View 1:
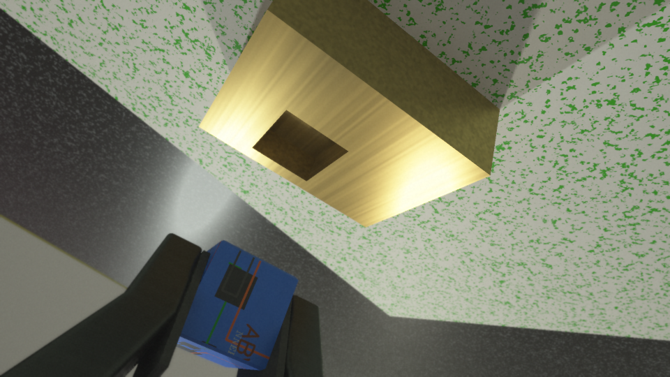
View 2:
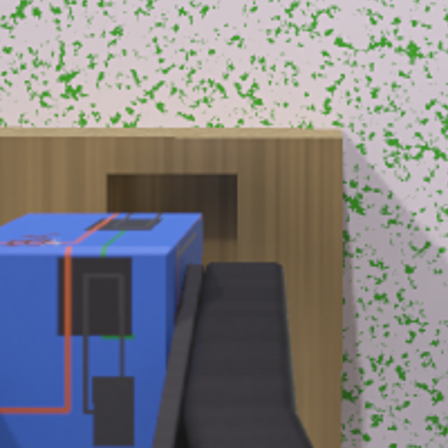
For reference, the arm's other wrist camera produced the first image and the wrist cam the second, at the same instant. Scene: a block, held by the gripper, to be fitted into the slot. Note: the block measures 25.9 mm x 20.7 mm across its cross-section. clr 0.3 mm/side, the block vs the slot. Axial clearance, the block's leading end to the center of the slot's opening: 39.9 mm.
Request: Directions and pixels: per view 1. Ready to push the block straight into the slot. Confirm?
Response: Yes. It's lined up and straight, so guide it straight in.

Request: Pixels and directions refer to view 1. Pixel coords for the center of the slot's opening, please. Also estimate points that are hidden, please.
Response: (297, 149)

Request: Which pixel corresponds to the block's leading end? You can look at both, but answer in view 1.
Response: (243, 267)

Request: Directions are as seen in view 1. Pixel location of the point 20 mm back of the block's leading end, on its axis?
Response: (208, 345)

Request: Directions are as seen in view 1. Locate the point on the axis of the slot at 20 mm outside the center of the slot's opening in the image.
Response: (272, 203)

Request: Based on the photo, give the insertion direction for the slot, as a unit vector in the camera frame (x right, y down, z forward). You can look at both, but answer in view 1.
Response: [0.30, -0.81, 0.51]

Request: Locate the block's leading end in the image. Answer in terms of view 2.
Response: (116, 319)

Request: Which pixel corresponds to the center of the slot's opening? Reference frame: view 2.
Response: (172, 254)

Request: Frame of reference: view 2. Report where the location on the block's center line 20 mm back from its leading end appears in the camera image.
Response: (71, 374)

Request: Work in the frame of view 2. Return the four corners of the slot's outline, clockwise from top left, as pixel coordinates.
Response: (106, 173), (237, 174), (237, 335), (106, 335)

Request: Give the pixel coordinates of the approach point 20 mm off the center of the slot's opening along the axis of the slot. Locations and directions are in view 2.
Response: (148, 282)

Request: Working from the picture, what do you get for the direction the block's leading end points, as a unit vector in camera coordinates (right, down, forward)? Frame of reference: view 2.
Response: [-0.01, -0.02, 1.00]

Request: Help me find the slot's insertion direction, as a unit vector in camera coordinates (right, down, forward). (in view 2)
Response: [-0.01, -0.02, 1.00]

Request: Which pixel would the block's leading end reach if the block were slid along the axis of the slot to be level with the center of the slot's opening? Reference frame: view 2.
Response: (172, 254)

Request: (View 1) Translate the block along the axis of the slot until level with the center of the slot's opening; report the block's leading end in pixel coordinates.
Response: (297, 149)
